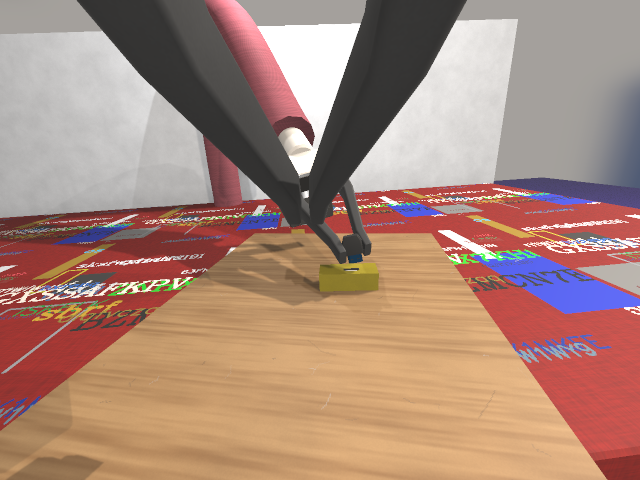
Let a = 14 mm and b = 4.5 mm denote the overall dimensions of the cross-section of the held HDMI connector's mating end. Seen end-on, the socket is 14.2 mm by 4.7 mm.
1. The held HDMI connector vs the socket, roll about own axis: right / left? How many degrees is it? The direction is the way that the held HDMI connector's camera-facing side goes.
Can't tell exactly from this view: probably between 11° left and 22° right. A closer look or another angle would help.
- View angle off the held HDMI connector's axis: 66°
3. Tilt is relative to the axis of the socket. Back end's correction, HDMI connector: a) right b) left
a
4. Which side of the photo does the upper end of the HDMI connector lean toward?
The left.
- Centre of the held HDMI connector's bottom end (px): (355, 262)
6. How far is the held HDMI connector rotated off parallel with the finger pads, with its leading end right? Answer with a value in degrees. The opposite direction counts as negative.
0
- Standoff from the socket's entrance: 10 mm
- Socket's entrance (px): (351, 269)
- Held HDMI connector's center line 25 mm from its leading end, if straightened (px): (355, 238)
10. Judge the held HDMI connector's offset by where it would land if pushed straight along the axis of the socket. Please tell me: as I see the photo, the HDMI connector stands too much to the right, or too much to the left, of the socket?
Too much to the right
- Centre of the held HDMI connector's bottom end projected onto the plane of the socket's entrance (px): (356, 270)
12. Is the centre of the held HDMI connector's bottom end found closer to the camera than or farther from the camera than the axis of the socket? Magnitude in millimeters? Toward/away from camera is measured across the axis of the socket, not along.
Unclear from this view: probably between 7 mm closer and 3 mm farther. I'd look again from closer, or from another side.
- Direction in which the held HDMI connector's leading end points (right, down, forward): [0.23, 0.92, 0.31]
